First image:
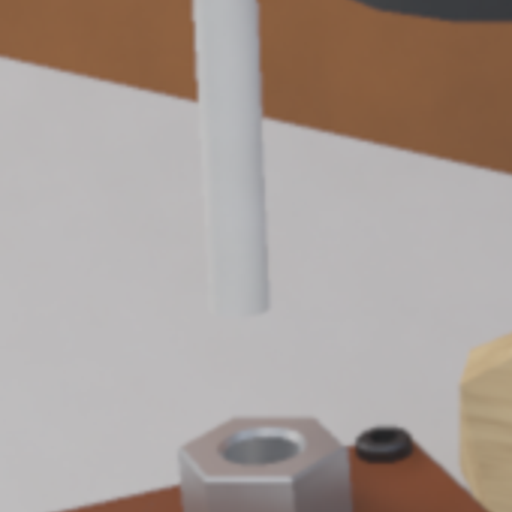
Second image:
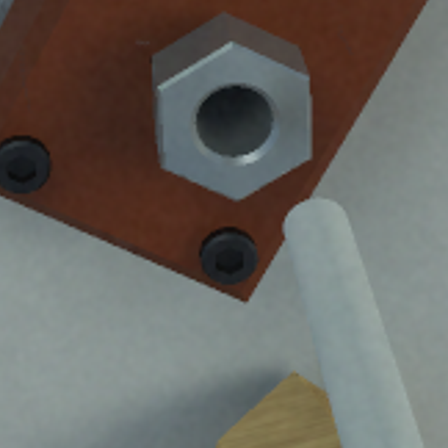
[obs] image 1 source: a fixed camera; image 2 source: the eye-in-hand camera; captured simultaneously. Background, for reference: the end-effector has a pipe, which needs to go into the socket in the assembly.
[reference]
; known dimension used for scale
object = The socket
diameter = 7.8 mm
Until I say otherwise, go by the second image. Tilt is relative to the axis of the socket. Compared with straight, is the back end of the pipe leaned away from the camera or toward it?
Away from the camera
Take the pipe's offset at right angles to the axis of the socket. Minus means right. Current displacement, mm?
-5 mm
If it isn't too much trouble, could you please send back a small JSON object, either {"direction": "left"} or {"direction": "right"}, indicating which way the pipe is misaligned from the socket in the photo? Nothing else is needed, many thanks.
{"direction": "right"}
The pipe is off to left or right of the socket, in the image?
Right
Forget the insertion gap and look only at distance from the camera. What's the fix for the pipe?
Move it toward the camera.
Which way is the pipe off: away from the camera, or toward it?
away
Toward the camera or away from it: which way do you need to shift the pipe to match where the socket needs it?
Toward
